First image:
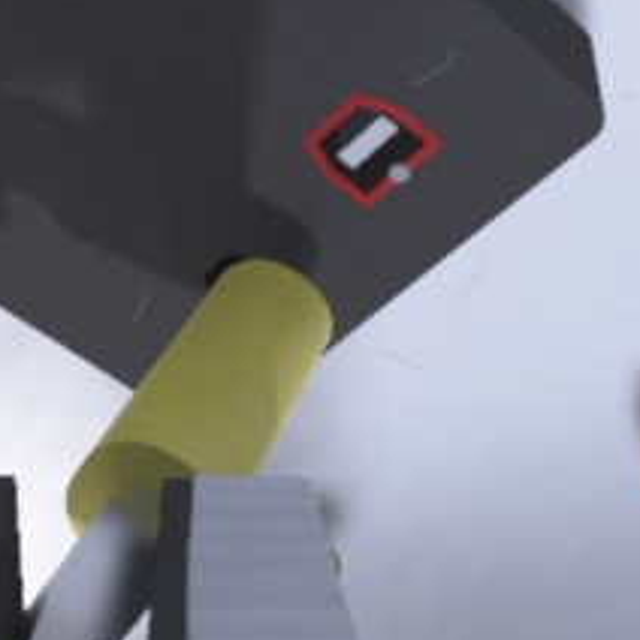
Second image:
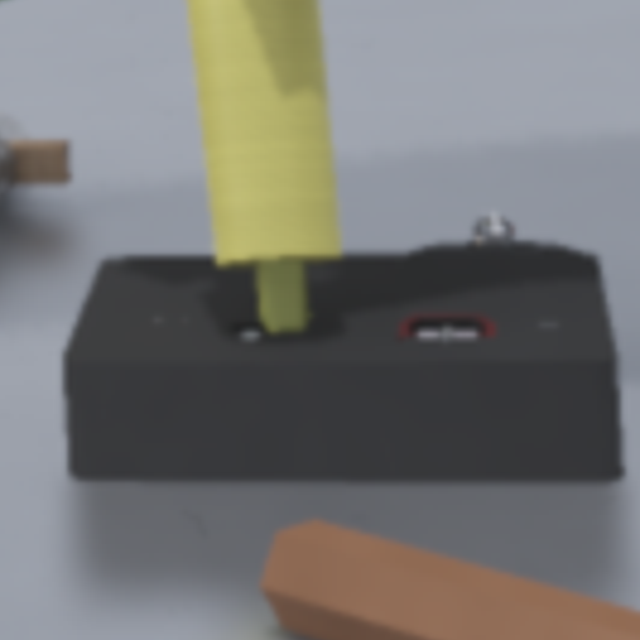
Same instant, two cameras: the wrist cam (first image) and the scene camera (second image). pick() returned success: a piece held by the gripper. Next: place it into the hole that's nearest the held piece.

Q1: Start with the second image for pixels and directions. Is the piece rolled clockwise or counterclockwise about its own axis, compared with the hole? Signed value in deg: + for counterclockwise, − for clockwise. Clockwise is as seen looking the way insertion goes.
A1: 11
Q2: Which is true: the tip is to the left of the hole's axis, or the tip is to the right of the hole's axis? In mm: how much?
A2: Right, 3.7 mm
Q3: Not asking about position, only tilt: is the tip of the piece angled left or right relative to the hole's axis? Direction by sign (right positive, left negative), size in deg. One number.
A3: 2
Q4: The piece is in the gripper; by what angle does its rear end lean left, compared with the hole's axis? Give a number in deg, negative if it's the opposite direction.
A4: 2
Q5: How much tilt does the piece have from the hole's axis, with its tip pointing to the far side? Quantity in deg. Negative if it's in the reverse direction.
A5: -17
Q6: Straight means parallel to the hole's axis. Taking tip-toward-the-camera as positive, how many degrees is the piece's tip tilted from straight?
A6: 17 degrees
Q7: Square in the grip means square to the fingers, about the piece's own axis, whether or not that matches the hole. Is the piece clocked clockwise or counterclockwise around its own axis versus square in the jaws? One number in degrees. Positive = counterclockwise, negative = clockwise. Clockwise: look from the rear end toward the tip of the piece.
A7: -30
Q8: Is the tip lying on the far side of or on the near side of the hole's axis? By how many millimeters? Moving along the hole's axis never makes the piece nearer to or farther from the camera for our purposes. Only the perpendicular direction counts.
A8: Near side, 5.8 mm
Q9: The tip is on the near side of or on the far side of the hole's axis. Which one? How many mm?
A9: Near side, 5.8 mm
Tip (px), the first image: (289, 284)
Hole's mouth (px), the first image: (226, 272)
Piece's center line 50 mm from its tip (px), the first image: (105, 577)
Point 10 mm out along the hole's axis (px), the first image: (219, 334)
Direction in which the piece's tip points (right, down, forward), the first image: [0.34, -0.57, 0.75]
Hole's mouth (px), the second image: (254, 327)
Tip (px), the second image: (286, 330)
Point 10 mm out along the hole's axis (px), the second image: (249, 242)
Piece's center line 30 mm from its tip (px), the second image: (260, 69)
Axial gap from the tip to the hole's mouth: 1.0 mm
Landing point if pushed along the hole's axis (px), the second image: (287, 339)
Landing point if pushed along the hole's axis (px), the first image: (289, 278)
